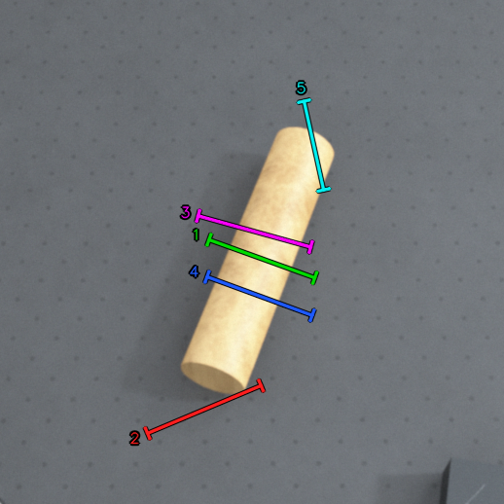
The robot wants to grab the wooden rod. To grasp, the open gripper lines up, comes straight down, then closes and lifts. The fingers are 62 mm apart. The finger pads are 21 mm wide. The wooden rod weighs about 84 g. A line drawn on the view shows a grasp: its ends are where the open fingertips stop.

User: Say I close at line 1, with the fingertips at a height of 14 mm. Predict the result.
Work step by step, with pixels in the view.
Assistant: Open fingertips: (209, 239) and (314, 277)
Way in: clear.
The fingers overlap it by 20 mm from their tips.
Width at the pads: 35 mm
Once gripped, the pads press on it head-on.
Weight: about 84 g
Center of mass: (261, 256), 1 mm horizontally from the middle of where it's gripped
The pads can hold that.
Answer: It's held firmly, and lifts cleanly.
